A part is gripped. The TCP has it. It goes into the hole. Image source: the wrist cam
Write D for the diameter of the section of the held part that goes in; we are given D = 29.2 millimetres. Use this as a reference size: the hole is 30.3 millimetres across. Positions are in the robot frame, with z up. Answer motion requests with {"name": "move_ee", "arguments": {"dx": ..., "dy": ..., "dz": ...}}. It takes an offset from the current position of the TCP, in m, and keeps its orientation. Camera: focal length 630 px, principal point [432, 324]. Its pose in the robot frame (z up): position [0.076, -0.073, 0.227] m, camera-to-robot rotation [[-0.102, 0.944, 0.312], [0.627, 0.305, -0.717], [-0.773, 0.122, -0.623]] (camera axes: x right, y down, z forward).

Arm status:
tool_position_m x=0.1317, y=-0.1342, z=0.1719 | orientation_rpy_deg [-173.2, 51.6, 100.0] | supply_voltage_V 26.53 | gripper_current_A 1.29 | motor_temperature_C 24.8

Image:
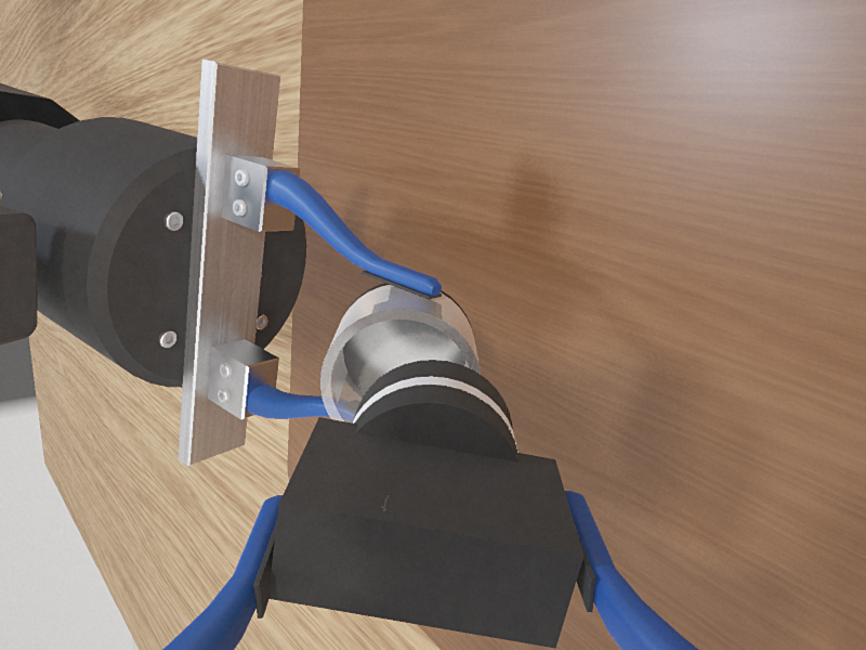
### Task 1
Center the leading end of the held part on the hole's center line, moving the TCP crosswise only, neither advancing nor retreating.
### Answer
{"name": "move_ee", "arguments": {"dx": 0.0004, "dy": -0.0044, "dz": 0.0054}}

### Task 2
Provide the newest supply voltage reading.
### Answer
26.53 V

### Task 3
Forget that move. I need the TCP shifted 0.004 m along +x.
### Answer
{"name": "move_ee", "arguments": {"dx": 0.0040, "dy": 0.0000, "dz": 0.0000}}
